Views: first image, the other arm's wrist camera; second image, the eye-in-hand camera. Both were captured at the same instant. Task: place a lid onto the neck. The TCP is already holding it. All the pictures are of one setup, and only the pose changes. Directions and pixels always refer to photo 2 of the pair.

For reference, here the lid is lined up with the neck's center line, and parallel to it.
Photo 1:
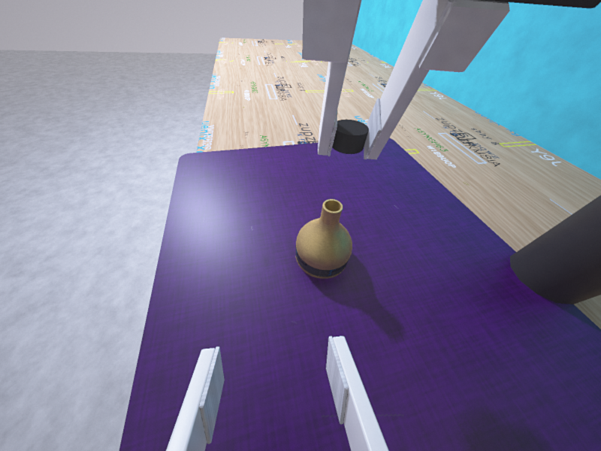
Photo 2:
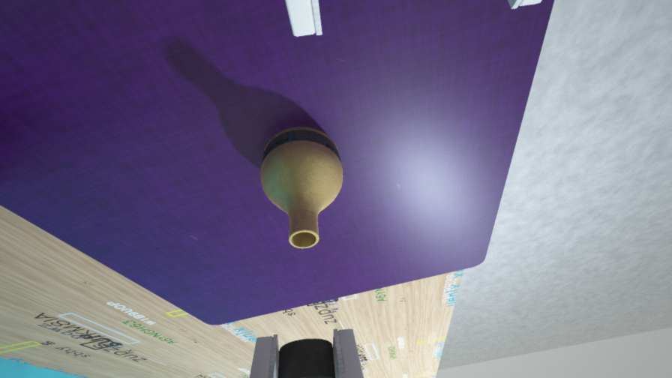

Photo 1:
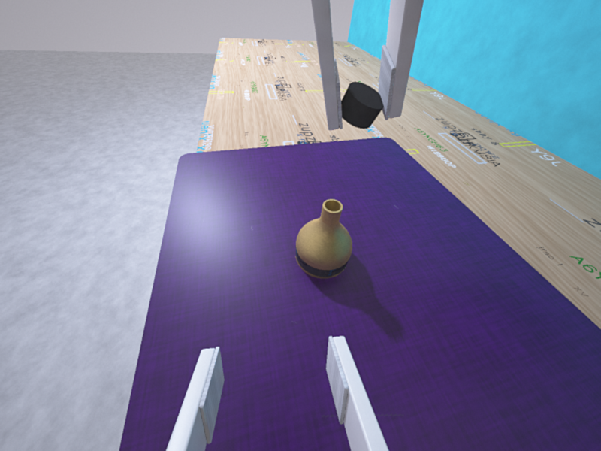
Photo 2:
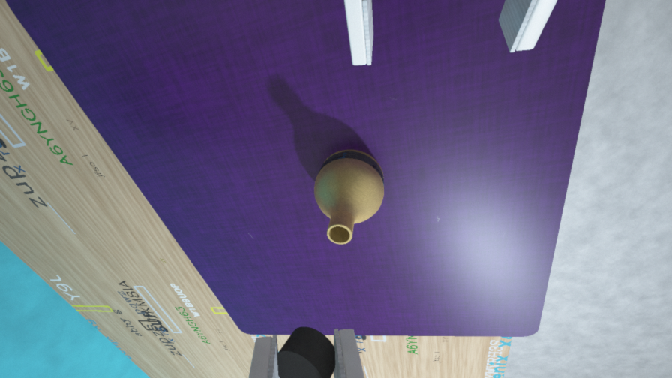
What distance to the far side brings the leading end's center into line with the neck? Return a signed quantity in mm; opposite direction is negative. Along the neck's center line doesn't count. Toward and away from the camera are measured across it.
2.9
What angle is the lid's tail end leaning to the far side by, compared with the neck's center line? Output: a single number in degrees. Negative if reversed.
-10

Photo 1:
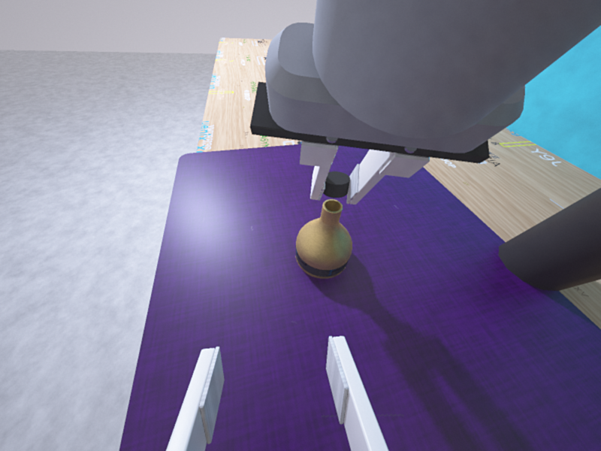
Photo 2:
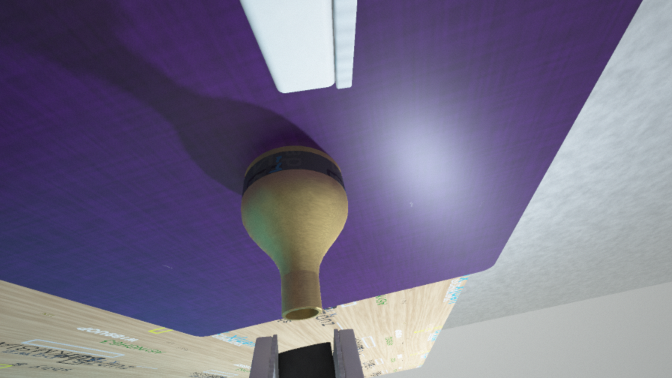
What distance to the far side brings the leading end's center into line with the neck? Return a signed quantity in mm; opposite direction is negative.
-5.8
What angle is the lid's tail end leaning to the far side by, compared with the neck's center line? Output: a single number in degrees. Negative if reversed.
8

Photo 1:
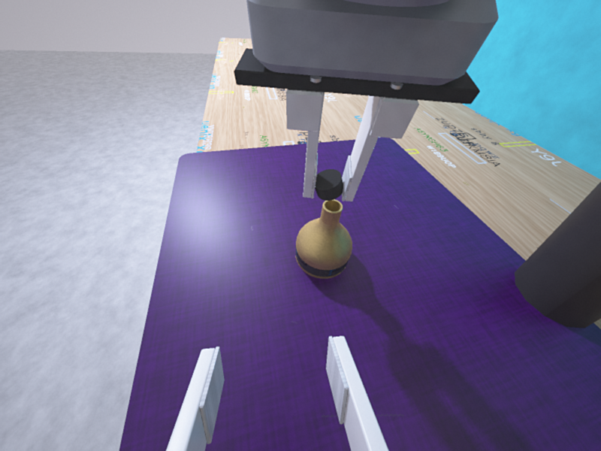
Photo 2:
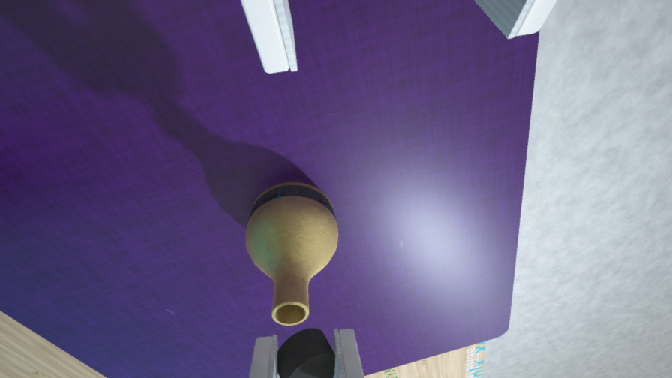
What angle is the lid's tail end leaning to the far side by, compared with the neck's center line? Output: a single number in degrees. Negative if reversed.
-8

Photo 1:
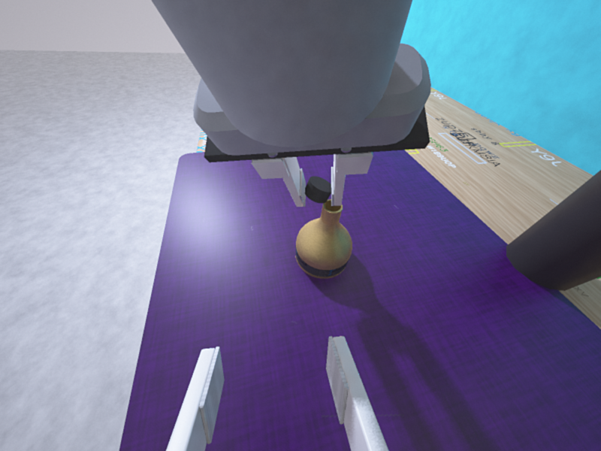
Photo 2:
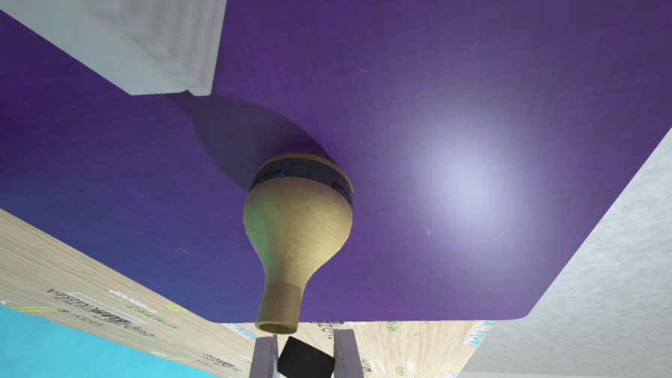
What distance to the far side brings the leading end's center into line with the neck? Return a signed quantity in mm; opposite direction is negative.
-5.4
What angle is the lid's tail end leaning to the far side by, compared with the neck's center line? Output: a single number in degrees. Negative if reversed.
11
